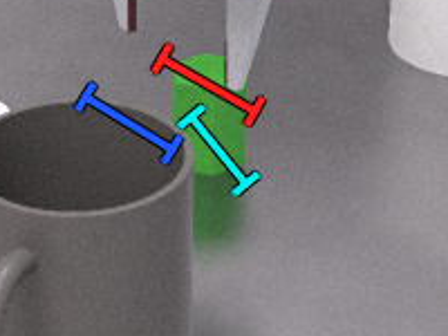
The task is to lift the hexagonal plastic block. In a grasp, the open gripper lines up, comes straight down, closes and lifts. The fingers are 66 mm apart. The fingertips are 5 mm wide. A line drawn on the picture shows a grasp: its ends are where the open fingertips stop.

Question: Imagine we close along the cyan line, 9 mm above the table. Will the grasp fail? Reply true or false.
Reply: false
